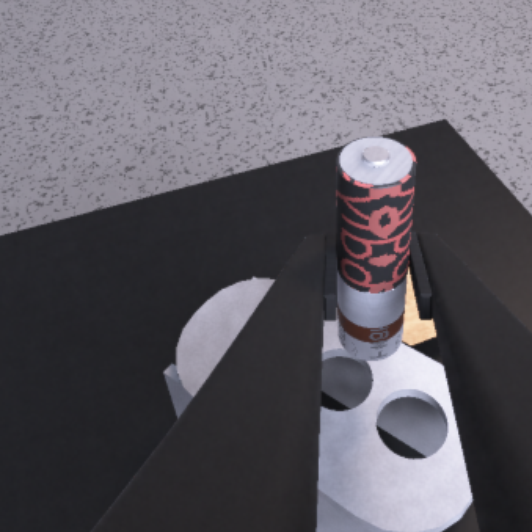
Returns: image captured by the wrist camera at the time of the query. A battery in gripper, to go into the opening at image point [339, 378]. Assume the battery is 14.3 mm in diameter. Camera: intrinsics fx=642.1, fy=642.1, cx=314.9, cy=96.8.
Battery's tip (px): (370, 333)
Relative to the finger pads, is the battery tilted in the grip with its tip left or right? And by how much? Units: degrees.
Left, 1 degree
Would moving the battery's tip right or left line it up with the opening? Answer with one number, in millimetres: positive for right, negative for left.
-7.3
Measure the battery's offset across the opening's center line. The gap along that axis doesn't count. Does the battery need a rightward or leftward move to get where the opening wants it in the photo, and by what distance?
Leftward, 7.3 mm
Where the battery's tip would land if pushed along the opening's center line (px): (370, 379)
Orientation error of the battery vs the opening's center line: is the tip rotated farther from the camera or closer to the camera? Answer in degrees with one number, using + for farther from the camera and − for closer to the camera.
0
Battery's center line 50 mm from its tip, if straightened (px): (370, 159)
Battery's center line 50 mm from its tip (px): (375, 159)
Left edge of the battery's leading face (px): (338, 332)
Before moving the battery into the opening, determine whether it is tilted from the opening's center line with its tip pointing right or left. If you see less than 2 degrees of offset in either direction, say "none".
none
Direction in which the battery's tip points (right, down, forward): [0.03, 0.82, 0.57]
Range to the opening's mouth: 16.7 cm
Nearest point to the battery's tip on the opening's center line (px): (337, 332)
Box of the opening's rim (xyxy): [306, 348, 372, 411]
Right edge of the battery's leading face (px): (402, 333)
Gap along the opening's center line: 17.8 mm
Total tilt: 1 degree
